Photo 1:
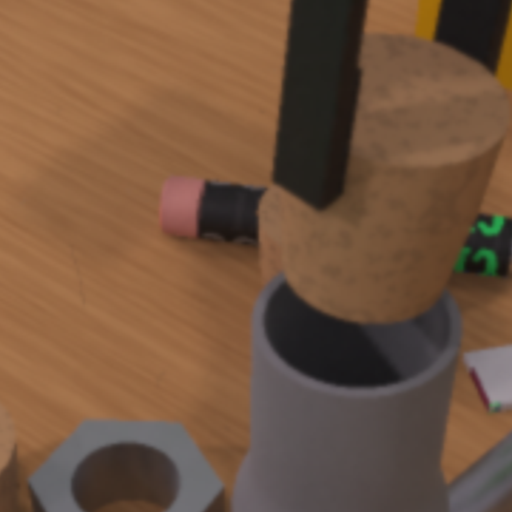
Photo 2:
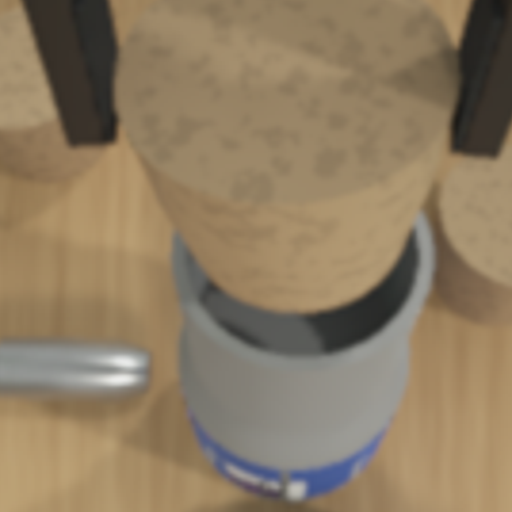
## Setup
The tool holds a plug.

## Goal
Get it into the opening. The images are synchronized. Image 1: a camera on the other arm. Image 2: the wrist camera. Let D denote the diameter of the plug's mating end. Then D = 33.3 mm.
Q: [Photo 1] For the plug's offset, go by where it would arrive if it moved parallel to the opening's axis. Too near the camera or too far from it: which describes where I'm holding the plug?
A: Too far from it.
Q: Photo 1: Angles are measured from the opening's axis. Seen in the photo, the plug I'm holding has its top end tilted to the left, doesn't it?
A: No
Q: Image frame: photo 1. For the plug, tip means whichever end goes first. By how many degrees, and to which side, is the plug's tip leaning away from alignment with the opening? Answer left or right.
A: 5 degrees, left
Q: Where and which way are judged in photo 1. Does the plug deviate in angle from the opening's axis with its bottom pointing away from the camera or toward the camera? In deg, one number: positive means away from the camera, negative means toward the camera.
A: -1
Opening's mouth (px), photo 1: (356, 321)
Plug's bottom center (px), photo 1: (364, 266)
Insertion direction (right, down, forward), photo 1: [0.01, 0.62, 0.78]
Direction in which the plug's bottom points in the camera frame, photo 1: [-0.07, 0.63, 0.77]
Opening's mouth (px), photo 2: (302, 250)
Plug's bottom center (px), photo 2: (297, 217)
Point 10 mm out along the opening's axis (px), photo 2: (305, 221)
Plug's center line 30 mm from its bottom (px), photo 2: (287, 89)
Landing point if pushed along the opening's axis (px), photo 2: (295, 252)
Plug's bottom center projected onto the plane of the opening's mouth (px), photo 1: (359, 317)
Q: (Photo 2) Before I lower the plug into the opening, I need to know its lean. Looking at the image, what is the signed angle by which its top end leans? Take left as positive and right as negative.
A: 4°
